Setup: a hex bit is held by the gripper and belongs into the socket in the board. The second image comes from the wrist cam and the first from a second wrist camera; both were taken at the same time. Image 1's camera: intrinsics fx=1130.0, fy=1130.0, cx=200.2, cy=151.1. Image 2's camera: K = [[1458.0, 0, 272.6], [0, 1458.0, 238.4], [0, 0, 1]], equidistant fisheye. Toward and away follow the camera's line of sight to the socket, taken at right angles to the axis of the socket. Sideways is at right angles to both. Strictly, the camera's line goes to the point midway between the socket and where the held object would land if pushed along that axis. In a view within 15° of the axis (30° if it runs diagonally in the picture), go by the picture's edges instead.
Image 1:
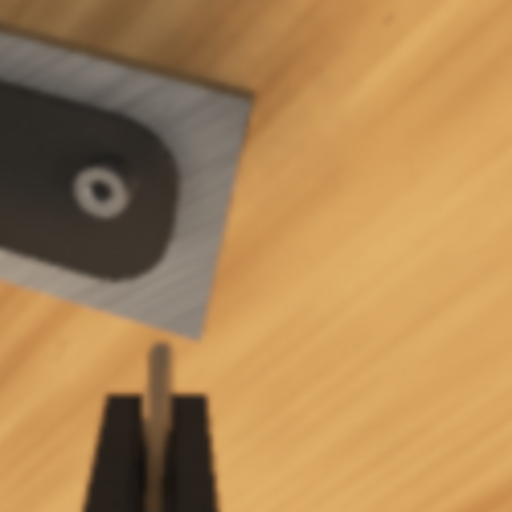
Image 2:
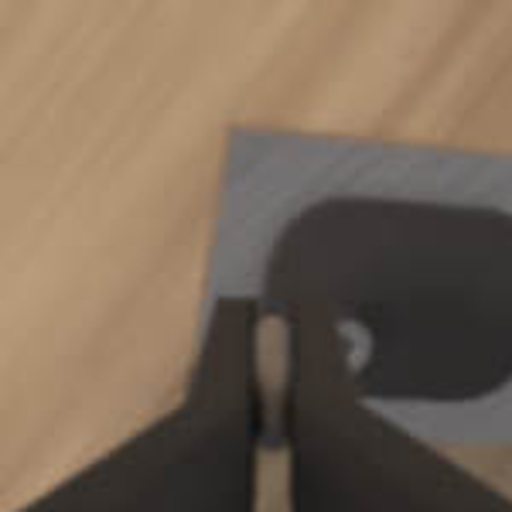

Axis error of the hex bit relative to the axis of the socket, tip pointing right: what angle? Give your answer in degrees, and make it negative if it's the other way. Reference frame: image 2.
15

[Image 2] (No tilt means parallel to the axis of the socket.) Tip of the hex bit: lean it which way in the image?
Left

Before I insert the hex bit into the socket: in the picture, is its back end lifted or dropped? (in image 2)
Lifted

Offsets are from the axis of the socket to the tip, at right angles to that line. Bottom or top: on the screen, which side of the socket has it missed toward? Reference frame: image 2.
top

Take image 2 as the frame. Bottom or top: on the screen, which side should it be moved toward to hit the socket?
bottom

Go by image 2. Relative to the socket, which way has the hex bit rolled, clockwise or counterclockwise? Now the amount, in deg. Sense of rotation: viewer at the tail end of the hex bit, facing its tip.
Hard to tell from this view: probably between 17° clockwise and 16° counterclockwise. I'd look again from closer, or from another side.
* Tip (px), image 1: [161, 349]
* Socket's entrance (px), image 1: [100, 192]
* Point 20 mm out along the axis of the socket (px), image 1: [52, 259]
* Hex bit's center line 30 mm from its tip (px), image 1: [154, 508]
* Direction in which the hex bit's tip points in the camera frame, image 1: [0.00, -0.49, 0.87]
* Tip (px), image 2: [273, 328]
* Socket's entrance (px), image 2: [343, 349]
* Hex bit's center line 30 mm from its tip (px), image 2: [273, 429]
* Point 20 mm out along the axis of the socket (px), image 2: [389, 408]
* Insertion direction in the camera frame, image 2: [-0.27, -0.33, 0.91]
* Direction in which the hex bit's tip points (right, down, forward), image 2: [0.00, -0.30, 0.95]
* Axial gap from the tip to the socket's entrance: 19 mm
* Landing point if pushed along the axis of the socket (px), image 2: [236, 275]
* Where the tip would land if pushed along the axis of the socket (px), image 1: [197, 277]

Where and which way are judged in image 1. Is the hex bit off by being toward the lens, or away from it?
Away from the lens, 4 mm.
